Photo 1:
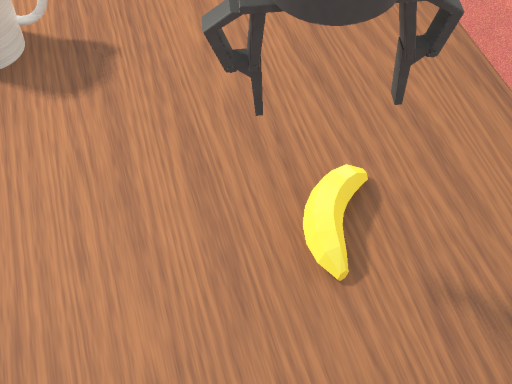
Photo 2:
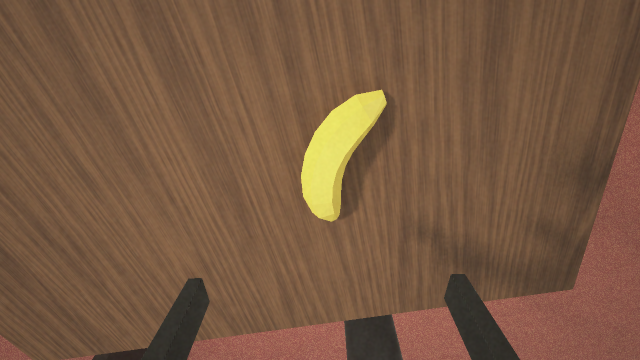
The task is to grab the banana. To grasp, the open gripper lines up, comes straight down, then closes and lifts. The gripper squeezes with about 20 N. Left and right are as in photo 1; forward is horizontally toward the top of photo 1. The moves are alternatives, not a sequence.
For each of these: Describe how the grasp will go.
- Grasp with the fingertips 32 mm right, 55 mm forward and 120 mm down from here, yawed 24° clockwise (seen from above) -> It slips out as the fingers close.
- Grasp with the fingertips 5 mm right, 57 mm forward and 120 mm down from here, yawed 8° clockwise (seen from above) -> The fingers miss it, and close on air.
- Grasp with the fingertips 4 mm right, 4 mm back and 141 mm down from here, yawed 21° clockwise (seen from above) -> A finger hits the table on the way in.
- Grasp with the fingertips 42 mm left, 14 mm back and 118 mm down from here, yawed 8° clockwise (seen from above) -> A finger hits the banana on the way in.
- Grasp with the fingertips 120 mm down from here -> It's held firmly, and lifts cleanly.
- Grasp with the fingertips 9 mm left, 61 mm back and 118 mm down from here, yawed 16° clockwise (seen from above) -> A finger catches its edge, and pushes it aside.
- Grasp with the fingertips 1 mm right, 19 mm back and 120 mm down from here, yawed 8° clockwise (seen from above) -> It's held firmly, and lifts cleanly.
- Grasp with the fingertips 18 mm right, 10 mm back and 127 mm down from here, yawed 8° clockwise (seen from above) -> It's held firmly, and lifts cleanly.
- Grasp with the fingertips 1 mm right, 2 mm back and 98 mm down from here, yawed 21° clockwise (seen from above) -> The fingers miss it, and close on air.
